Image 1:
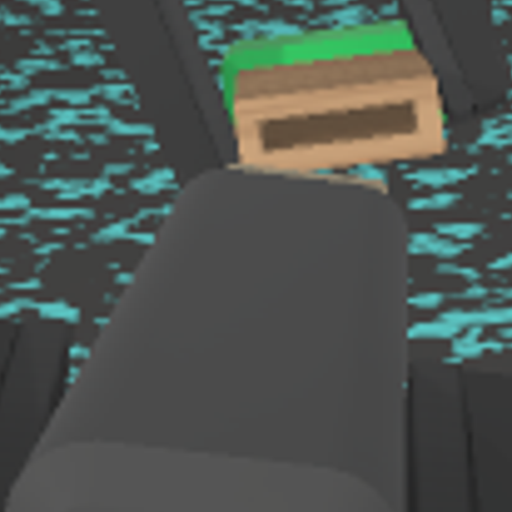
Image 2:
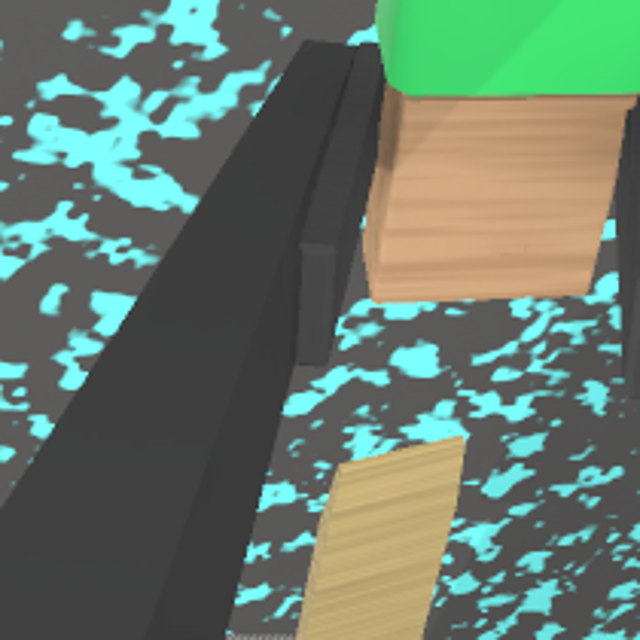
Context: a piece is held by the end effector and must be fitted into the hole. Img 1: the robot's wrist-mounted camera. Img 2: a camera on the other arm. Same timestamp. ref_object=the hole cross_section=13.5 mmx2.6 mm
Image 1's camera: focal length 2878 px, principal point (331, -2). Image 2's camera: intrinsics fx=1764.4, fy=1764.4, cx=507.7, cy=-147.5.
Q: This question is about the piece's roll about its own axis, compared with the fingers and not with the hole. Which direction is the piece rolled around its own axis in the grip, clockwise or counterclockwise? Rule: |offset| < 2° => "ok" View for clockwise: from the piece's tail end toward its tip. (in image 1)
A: ok

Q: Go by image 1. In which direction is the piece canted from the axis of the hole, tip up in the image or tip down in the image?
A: Down

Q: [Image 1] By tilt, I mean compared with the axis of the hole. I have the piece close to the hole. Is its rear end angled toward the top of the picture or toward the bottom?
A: Top

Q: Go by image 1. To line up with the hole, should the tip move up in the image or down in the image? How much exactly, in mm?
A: 0.5 mm up

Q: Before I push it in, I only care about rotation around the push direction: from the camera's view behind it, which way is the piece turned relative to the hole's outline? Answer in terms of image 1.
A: Clockwise

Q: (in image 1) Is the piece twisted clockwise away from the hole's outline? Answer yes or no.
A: Yes

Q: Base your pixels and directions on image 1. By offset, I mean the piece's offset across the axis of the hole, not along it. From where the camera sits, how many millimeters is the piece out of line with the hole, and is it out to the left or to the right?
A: 3.0 mm, to the left

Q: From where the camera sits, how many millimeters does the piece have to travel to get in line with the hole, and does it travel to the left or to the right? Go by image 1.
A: 3.0 mm, to the right
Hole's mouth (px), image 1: (339, 127)
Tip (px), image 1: (307, 177)
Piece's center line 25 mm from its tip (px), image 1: (294, 226)
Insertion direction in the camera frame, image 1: [-0.02, -0.10, 0.99]
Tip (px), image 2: (402, 453)
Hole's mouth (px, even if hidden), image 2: (474, 267)
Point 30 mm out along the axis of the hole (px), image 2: (427, 502)
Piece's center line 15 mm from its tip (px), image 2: (377, 563)
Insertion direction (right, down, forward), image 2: [0.15, -0.83, -0.54]
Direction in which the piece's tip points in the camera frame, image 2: [0.19, -0.84, -0.50]
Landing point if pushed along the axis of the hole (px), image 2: (437, 267)
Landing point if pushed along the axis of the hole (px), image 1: (304, 133)

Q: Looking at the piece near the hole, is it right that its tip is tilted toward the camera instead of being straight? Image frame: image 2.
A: No

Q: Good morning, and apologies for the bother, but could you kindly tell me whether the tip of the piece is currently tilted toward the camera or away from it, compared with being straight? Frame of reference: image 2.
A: Away

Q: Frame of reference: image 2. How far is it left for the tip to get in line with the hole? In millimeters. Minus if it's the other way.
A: -3.0
